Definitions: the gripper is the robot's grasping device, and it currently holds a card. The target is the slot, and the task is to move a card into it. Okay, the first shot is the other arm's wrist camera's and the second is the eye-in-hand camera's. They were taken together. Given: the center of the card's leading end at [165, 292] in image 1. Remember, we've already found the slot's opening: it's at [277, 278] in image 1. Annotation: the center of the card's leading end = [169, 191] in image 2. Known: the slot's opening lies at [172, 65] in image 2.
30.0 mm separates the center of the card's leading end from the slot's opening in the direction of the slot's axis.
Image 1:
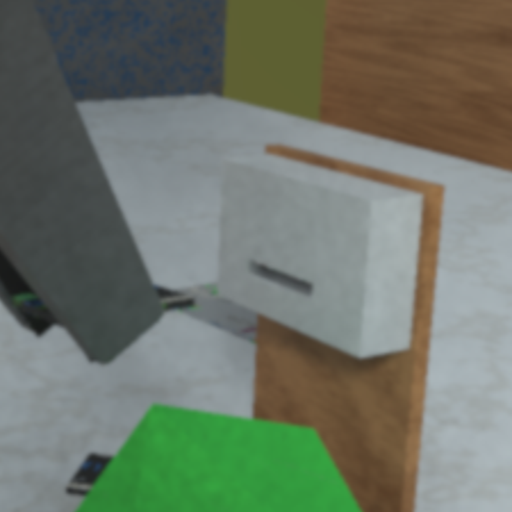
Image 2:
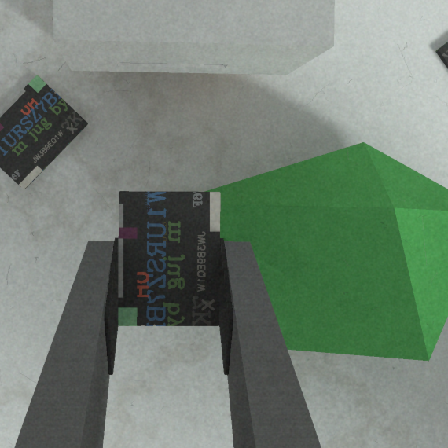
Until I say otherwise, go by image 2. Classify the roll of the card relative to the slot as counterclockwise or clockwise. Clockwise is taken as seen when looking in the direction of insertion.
Counterclockwise
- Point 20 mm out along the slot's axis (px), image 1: [205, 289]
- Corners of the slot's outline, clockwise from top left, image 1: [247, 260], [311, 285], [310, 298], [246, 272]
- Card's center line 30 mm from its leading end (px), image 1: [44, 310]
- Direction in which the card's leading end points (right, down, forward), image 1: [0.88, -0.15, 0.44]
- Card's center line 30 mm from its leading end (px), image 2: [168, 316]
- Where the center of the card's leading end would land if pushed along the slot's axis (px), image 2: [170, 64]
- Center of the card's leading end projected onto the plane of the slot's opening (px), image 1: [276, 275]
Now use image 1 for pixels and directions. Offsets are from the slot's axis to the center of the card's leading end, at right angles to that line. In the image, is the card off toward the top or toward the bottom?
Top
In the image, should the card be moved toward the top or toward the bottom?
Bottom
